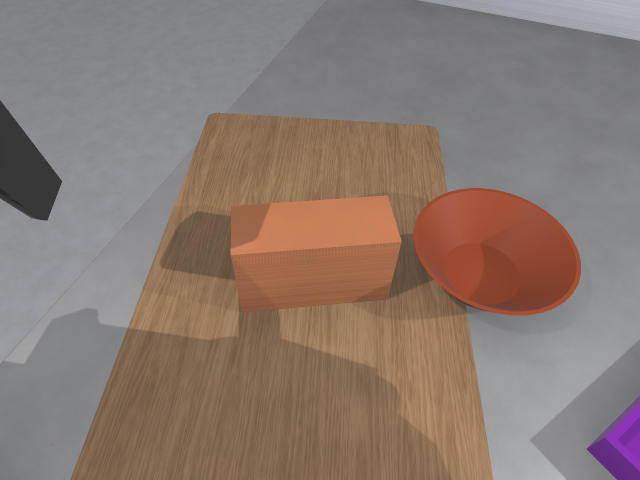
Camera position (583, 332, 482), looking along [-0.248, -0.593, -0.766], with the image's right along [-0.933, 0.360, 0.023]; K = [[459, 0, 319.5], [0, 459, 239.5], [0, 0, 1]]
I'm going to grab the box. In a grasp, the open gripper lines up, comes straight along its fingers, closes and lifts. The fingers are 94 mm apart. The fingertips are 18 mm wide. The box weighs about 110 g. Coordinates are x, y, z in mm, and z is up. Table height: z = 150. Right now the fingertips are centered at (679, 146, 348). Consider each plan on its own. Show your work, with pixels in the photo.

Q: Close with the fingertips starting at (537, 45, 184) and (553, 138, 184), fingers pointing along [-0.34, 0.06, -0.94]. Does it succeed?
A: Open fingertips: (244, 208) and (255, 296)
Their height above the table: 34 mm
Way in: clear.
The fingers overlap it by 44 mm from their tips.
Width at the pads: 50 mm
Once gripped, the pads press on it about 5° from head-on.
Weight: about 110 g
Center of mass: (313, 255)
The pads can hold that.
Answer: Yes

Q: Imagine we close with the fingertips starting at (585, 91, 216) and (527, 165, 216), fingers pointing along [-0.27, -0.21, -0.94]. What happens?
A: Open fingertips: (193, 236) and (299, 291)
Their height above the table: 66 mm
Way in: clear.
The fingers overlap it by 12 mm from their tips.
They meet a corner or a slope.
That's too steep for friction to hold.
Answer: It slips out as the fingers close.

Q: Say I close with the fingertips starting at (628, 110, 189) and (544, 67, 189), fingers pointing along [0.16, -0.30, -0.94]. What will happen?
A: Open fingertips: (148, 293) and (242, 225)
Their height above the table: 39 mm
Way in: a finger hits the box at (261, 204).
Answer: A finger hits the box on the way in.

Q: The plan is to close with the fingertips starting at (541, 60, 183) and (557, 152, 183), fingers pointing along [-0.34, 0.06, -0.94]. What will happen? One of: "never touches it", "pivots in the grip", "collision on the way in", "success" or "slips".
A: Open fingertips: (244, 221) and (256, 313)
Their height above the table: 33 mm
Way in: clear.
The fingers overlap it by 45 mm from their tips.
Width at the pads: 48 mm
Once gripped, the pads press on it head-on.
Weight: about 110 g
Center of mass: (313, 255)
The pads can hold that.
Answer: success
